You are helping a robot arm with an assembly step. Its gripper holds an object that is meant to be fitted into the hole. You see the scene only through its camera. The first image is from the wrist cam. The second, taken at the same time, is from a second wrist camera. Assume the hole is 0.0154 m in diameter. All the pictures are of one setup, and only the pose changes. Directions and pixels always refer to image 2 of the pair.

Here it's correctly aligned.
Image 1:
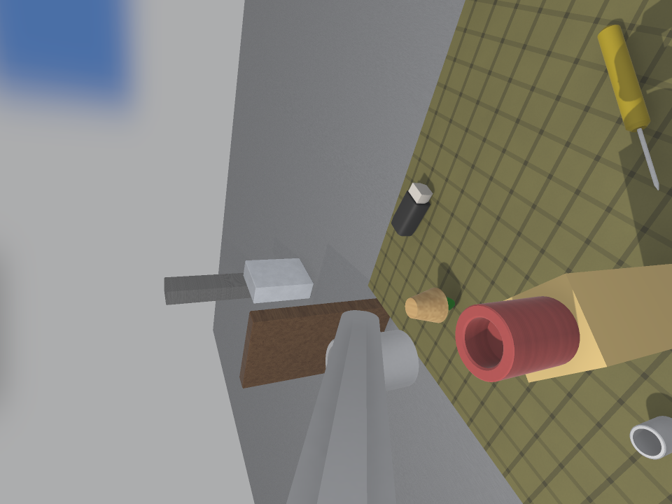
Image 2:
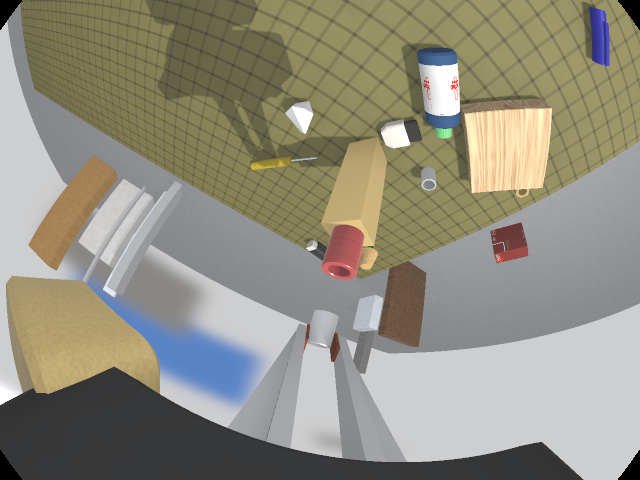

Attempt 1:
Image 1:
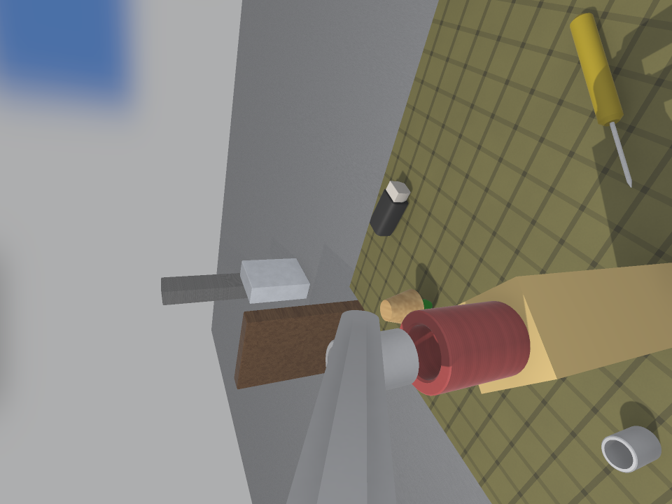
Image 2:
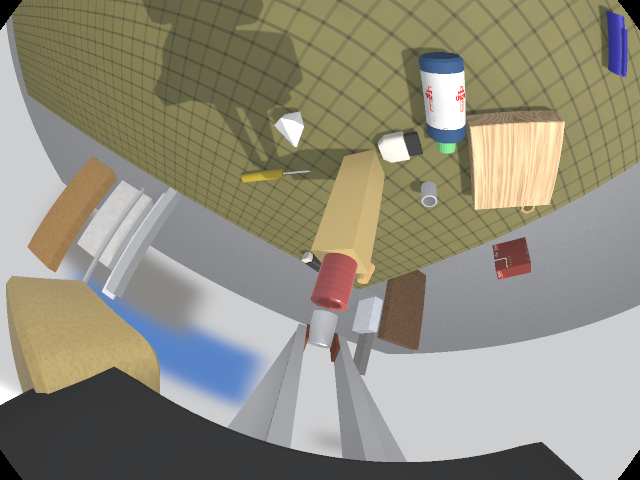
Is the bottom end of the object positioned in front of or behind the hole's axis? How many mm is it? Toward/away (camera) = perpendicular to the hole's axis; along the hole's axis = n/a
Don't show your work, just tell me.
0.0 mm
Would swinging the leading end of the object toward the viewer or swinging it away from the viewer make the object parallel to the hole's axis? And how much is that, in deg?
0°
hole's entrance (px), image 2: (328, 304)
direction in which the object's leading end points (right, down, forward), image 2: [0.24, -0.82, 0.52]

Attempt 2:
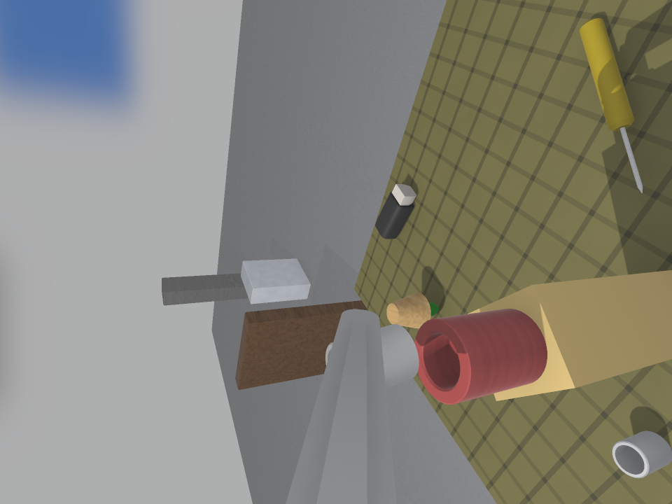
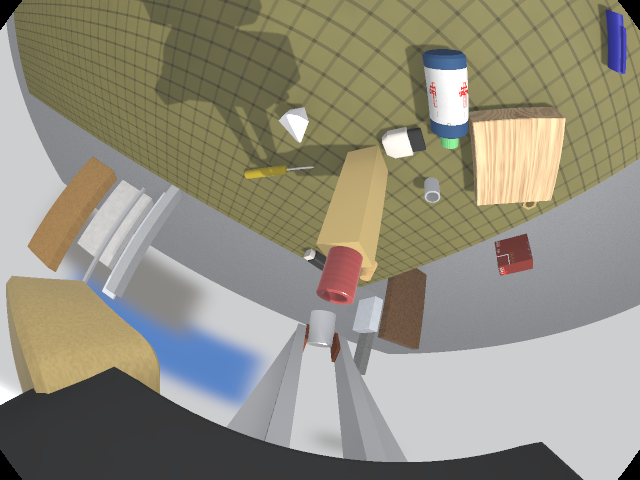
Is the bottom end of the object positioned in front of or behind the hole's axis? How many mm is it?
behind, 2.7 mm
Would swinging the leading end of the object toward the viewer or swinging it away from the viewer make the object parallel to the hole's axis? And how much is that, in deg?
toward, 1°
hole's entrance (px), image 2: (334, 297)
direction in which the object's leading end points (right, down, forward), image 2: [0.14, -0.82, 0.55]
